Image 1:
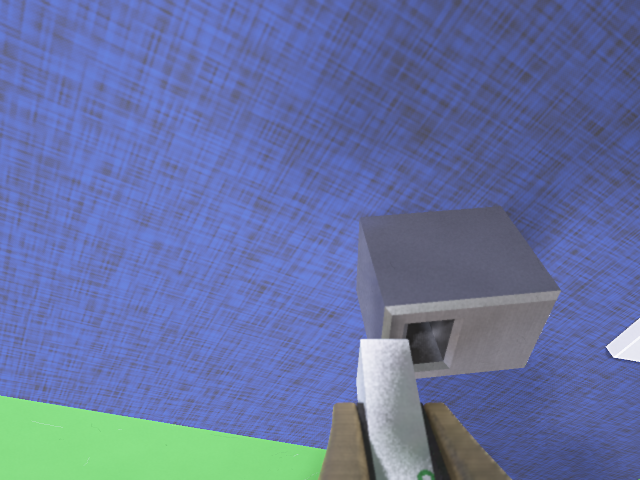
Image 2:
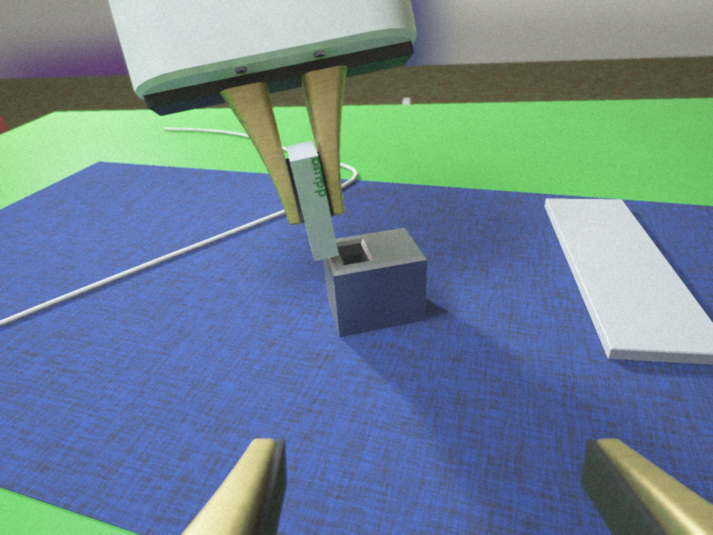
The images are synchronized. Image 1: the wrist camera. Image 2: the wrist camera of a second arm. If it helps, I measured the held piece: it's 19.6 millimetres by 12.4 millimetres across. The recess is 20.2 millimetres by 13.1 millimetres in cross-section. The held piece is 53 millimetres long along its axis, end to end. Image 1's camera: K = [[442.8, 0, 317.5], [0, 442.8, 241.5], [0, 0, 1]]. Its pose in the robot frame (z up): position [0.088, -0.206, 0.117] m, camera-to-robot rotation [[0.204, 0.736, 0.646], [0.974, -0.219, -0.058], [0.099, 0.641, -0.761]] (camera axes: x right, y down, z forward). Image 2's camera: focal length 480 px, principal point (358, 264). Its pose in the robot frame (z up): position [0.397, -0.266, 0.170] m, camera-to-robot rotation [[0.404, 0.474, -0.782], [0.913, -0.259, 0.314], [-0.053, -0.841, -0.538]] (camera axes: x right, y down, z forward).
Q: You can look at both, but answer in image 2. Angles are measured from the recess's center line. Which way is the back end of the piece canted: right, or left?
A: It's canted left.

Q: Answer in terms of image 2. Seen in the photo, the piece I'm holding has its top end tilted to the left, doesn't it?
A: Yes

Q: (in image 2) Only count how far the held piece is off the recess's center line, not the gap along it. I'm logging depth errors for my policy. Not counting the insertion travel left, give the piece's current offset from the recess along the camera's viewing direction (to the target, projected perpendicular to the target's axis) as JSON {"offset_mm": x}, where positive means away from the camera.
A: {"offset_mm": -0.9}

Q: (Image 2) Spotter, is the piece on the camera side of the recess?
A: Yes

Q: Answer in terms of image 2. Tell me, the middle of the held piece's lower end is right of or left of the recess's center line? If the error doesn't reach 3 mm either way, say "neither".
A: Left

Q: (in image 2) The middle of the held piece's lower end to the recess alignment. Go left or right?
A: Right
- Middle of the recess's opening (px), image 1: (428, 347)
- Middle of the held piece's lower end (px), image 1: (380, 360)
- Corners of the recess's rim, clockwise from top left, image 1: (410, 327), (457, 322), (445, 366), (402, 370)
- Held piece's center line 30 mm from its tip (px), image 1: (395, 474)
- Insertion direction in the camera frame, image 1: [-0.10, -0.64, 0.76]
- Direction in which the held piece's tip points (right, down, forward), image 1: [0.00, -0.65, 0.76]
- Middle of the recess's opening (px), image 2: (352, 251)
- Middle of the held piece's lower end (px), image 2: (323, 249)
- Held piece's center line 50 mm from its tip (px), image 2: (302, 156)
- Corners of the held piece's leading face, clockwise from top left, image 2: (309, 242), (332, 237), (338, 255), (314, 261)
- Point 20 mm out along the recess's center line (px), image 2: (350, 216)
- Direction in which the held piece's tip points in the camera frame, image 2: [0.15, 0.82, 0.56]
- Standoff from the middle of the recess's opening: 0.0035 m
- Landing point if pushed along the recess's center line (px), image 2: (324, 254)
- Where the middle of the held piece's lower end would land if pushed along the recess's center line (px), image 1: (378, 349)
